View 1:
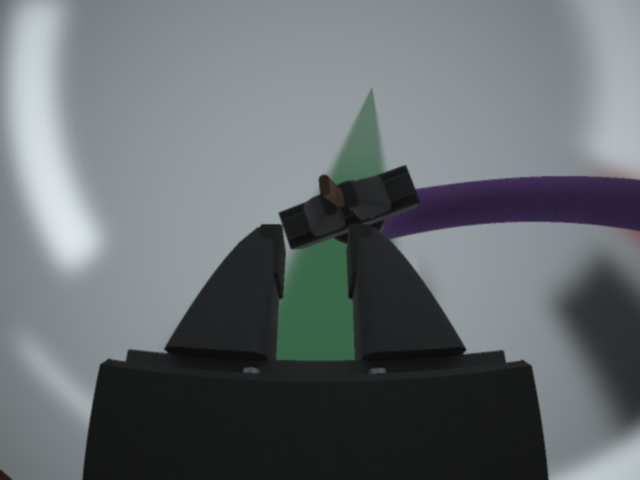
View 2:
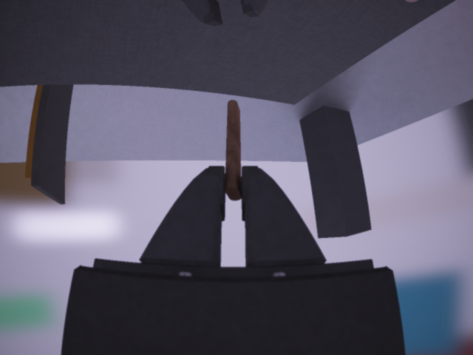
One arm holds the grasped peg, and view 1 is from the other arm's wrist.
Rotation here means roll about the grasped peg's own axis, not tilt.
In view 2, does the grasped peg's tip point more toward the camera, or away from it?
away
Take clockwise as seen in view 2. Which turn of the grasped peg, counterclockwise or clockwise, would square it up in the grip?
clockwise
